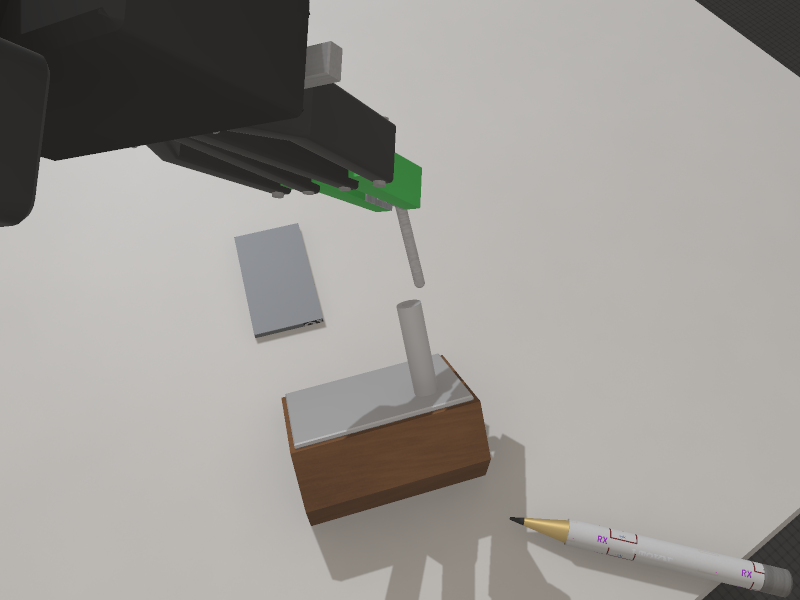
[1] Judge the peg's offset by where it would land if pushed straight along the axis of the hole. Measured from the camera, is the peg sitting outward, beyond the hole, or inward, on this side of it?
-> Outward
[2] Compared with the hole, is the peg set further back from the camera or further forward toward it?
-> Further back
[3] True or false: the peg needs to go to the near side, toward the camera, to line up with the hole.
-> True
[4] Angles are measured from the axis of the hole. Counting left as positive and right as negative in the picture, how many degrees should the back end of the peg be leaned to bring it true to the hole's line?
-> -3°
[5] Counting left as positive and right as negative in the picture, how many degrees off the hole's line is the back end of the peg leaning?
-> 3°
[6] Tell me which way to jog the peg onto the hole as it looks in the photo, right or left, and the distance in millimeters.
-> Left, 6.5 millimeters
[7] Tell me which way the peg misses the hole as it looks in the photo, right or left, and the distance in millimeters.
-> Right, 6.5 millimeters
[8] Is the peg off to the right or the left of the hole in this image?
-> The right
